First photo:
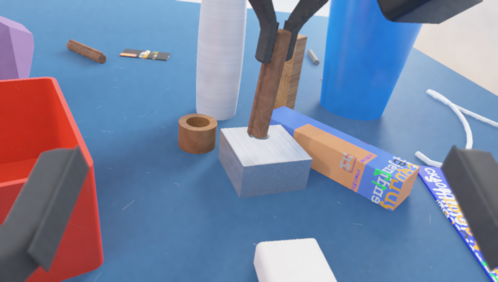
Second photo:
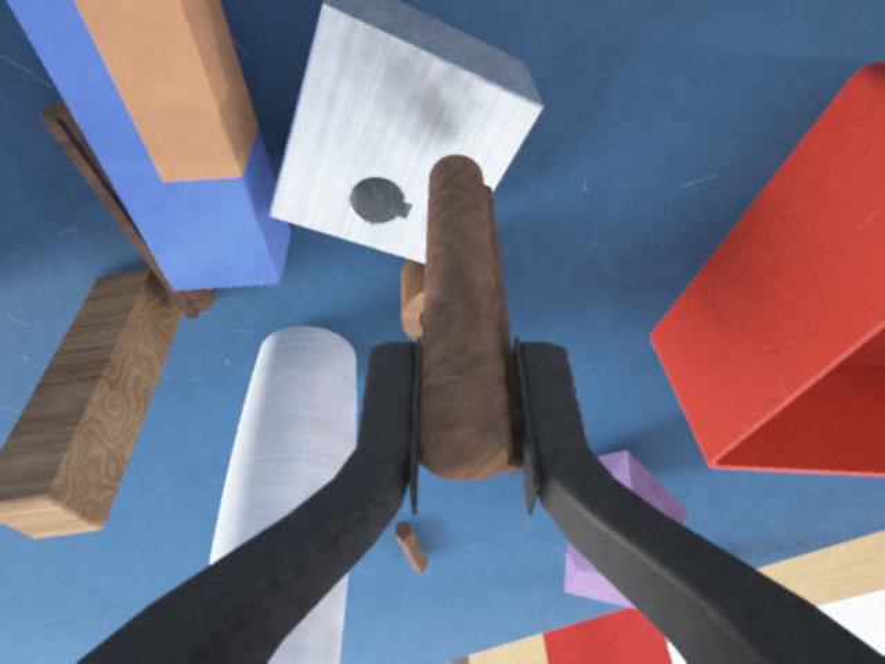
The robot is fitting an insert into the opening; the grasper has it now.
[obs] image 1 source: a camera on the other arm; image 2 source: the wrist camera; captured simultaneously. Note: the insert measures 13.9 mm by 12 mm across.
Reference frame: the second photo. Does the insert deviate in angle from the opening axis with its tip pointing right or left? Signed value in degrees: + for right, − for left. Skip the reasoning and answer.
4
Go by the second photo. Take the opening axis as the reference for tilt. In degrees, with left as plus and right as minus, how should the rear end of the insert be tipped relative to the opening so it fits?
-4°
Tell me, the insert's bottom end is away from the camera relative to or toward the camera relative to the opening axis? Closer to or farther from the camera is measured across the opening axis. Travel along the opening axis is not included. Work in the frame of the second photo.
toward
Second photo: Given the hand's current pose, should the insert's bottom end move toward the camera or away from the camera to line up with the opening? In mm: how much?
away, 13.1 mm
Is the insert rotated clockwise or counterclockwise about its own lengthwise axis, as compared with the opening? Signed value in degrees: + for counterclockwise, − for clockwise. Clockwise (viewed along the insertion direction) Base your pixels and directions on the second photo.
2
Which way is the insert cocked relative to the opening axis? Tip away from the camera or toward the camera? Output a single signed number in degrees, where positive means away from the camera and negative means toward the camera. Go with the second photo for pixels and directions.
2
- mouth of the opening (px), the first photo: [260, 135]
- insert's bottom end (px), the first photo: [258, 134]
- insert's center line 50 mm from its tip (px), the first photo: [274, 61]
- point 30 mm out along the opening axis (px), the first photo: [265, 97]
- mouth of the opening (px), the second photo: [377, 202]
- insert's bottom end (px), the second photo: [456, 178]
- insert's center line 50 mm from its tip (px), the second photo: [461, 347]
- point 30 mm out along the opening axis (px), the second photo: [375, 283]
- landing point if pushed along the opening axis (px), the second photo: [451, 150]
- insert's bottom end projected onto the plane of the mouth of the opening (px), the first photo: [255, 149]
